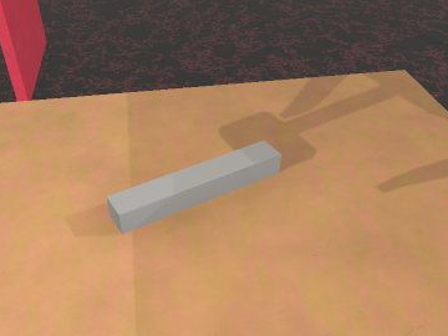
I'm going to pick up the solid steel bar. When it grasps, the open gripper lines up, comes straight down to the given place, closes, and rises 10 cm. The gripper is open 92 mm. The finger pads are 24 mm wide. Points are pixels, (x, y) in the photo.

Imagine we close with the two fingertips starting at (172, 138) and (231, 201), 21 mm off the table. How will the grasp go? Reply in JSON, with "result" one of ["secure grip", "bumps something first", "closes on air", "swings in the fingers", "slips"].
{"result": "closes on air"}
